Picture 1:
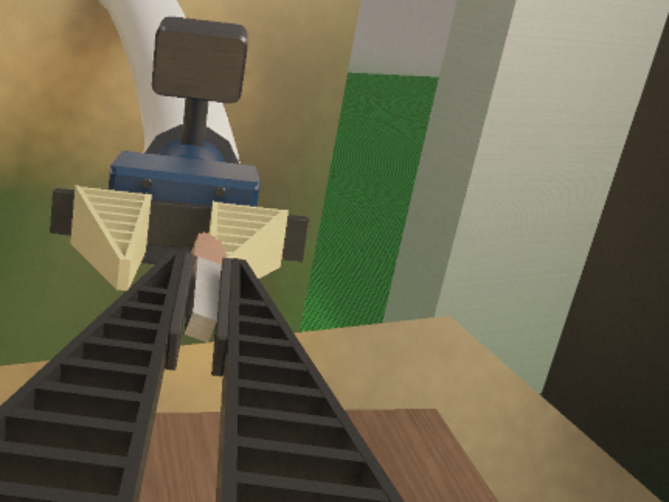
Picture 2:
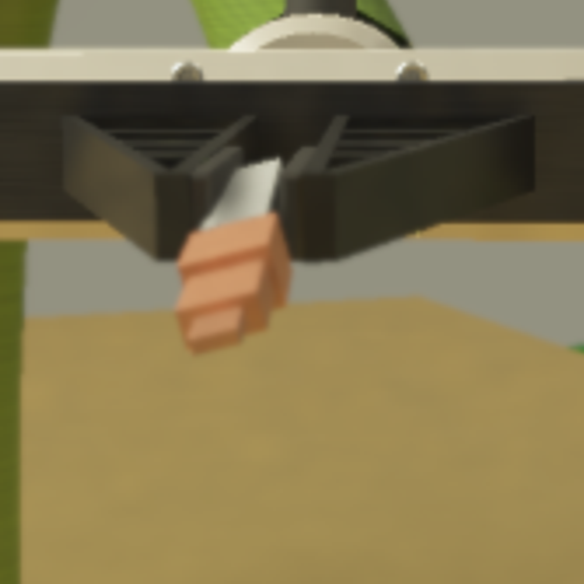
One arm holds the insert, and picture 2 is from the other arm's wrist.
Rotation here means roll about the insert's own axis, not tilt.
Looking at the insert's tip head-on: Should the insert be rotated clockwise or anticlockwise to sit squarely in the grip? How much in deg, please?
clockwise, 15°

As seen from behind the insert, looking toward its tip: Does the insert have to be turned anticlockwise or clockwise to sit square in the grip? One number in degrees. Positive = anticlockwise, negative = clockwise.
15

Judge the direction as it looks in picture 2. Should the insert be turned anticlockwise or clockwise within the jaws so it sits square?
clockwise

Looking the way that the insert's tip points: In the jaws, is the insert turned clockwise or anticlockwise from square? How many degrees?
clockwise, 15°
